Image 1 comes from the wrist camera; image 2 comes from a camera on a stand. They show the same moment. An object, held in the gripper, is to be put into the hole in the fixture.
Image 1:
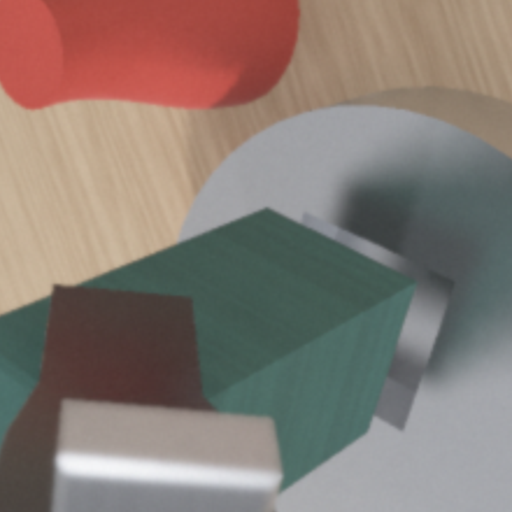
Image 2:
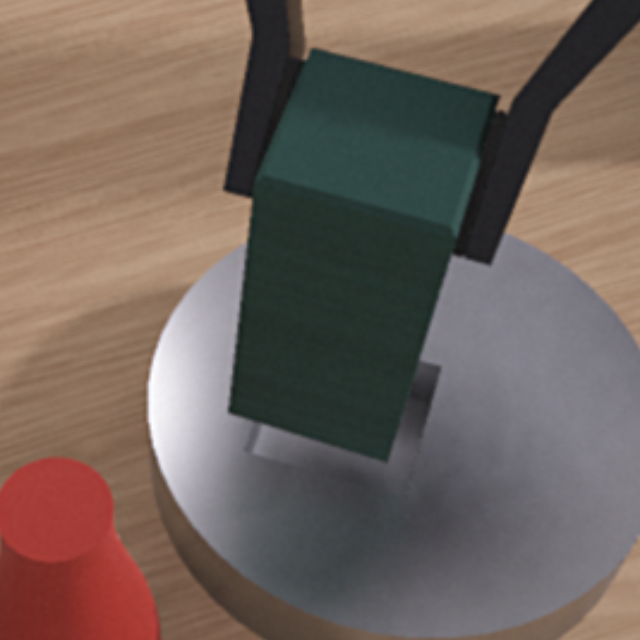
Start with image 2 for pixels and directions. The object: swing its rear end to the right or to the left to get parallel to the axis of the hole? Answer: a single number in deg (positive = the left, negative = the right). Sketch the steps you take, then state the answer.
Tip at (328, 376)
50 mm back along its center line: (362, 217)
If it were straight, that would be at (356, 215)
The difference has a component of 6.5 px to the right
At about 5.88 px/mm, that's 6.5 / 5.88 = 1.1 mm
Its rear end leans asin(1.1 / 50) = 1° that way, so its tip points to the left
So: 1

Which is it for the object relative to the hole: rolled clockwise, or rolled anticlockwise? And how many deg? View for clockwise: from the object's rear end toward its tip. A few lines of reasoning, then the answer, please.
Across its tip, its midline runs from (257, 354) to (401, 398)
Matched to the hole, that would run from (257, 355) to (401, 397)
So it's rolled about 1° clockwise
So: clockwise, 1 degree

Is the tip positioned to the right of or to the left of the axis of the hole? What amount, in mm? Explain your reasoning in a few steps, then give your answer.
Tip at (328, 376), hole at (344, 408)
Gap along the axis ≈ 11.1 mm
Pushed straight in, it lands at (323, 406)
Its miss has a component of 21.2 px to the left
Scale that way ≈ 4.89 px/mm
Offset = 21.2 / 4.89 = 4.3 mm
So: left, 4.3 mm
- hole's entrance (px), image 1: (353, 322)
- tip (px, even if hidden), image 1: (322, 318)
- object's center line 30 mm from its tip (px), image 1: (217, 375)
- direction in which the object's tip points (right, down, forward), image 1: [0.69, -0.39, 0.60]
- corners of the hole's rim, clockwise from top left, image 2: (288, 325), (442, 366), (405, 497), (244, 451)
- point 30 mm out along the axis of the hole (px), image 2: (361, 323)
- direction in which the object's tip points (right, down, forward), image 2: [0.01, 0.56, 0.83]
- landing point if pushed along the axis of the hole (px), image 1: (355, 301)
